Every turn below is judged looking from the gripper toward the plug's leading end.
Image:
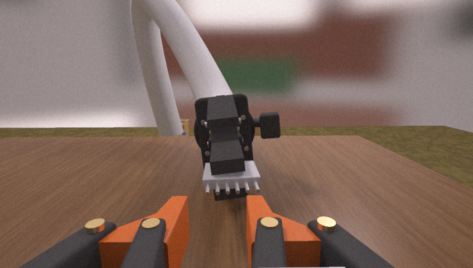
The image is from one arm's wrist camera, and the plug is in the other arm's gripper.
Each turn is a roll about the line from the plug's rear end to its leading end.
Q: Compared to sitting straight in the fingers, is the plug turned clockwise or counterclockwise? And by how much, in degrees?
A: Counterclockwise, 4.4°

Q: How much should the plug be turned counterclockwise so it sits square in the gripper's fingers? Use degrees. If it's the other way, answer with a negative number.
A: -4.4
